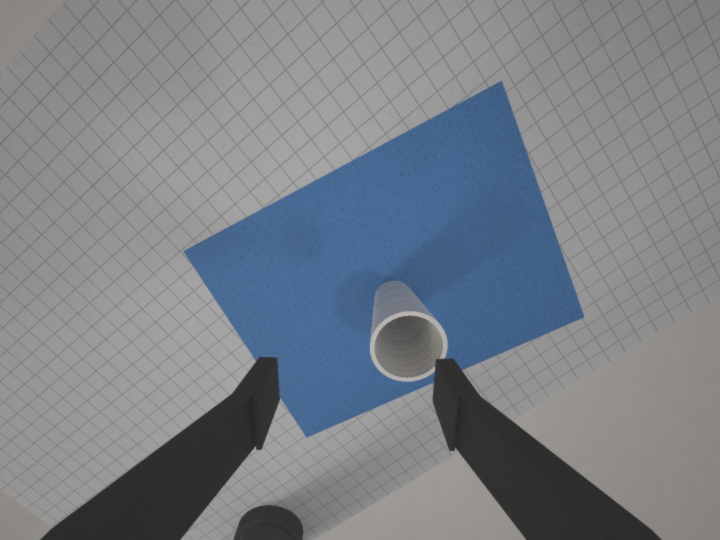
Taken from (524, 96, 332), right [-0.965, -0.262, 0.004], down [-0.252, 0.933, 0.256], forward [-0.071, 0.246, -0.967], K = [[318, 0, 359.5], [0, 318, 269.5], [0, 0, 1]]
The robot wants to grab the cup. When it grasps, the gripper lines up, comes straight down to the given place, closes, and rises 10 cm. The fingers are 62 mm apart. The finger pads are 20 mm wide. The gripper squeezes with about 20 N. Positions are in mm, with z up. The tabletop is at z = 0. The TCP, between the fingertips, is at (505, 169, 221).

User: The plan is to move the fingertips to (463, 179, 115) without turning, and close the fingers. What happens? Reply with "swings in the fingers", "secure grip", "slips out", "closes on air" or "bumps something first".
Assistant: closes on air

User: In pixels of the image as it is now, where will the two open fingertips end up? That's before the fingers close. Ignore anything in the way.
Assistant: (367, 319) and (451, 320)
